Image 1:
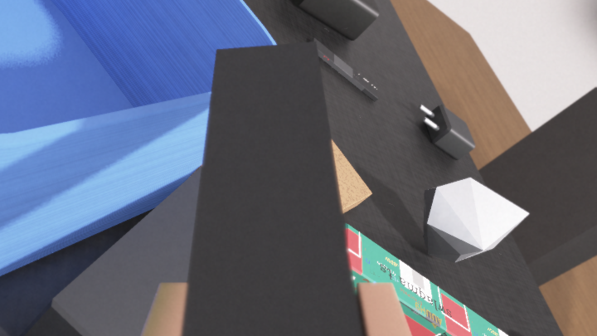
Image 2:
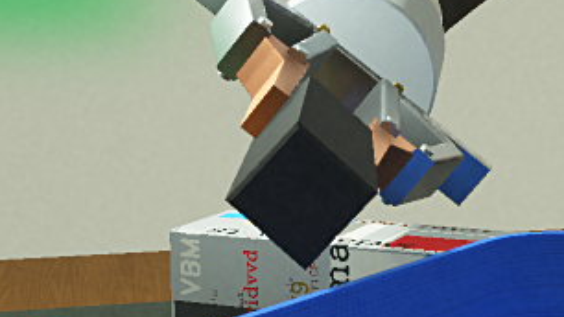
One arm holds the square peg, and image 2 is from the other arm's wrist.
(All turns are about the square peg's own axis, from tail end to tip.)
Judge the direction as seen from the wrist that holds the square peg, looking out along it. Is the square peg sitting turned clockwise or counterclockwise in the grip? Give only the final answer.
Counterclockwise
